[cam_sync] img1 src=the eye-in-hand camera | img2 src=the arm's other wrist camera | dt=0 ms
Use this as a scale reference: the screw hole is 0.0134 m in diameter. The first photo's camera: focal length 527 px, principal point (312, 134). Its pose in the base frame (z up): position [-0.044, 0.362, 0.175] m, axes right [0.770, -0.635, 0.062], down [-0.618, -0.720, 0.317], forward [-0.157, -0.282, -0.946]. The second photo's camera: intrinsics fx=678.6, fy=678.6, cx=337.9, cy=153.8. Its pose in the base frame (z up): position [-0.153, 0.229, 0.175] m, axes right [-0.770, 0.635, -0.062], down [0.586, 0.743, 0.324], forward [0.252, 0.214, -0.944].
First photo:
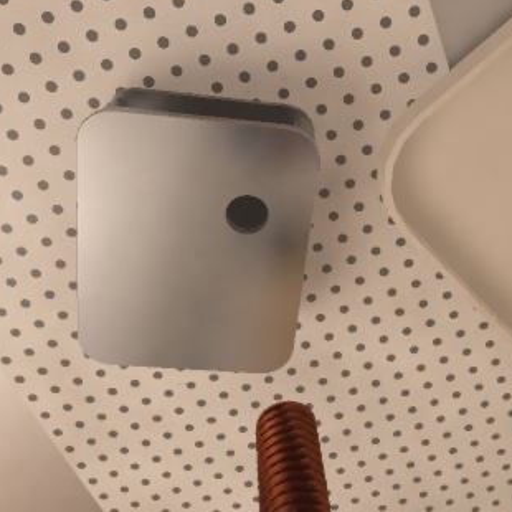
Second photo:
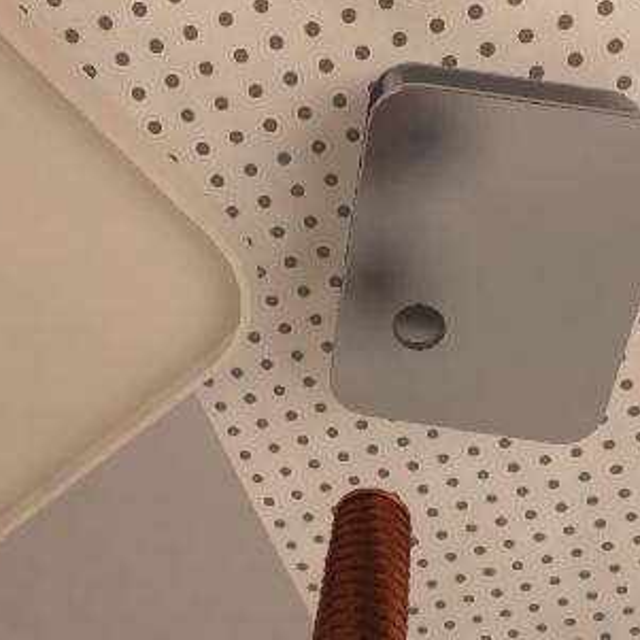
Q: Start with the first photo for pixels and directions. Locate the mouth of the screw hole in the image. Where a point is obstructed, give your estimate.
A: (247, 214)
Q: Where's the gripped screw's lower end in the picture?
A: (285, 423)
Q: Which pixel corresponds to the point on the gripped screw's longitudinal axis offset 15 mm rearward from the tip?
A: (293, 496)
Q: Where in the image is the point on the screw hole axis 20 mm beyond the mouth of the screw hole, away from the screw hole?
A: (243, 248)
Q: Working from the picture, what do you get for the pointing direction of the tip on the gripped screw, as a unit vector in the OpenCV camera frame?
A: [-0.14, -0.31, 0.94]
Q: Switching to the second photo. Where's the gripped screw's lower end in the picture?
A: (373, 515)
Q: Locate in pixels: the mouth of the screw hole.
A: (419, 327)
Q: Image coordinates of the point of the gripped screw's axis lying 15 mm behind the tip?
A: (362, 610)
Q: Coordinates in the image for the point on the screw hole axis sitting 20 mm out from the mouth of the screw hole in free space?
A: (423, 378)
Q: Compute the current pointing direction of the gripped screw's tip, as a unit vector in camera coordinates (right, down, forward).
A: [0.14, -0.33, 0.94]
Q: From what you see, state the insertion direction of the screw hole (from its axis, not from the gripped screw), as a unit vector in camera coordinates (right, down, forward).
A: [0.06, -0.32, 0.94]
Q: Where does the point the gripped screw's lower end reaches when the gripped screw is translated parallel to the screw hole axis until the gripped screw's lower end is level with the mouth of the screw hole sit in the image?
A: (376, 287)
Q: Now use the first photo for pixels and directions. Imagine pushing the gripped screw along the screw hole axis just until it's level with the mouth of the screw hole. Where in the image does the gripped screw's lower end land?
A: (282, 244)
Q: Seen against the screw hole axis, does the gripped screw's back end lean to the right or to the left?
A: right
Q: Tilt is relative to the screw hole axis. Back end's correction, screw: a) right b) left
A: b
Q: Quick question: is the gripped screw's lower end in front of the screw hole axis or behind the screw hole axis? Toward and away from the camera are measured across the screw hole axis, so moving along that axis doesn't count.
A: behind
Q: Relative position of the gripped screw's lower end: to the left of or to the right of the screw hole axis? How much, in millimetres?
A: right, 12 mm
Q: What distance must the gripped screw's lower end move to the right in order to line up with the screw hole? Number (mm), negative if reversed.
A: -12
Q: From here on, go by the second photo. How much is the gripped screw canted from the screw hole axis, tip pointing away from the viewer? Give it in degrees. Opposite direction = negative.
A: 0
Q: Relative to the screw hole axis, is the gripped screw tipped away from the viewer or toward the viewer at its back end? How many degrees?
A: 0°
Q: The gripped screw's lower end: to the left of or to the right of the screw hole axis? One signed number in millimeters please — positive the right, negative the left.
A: -10
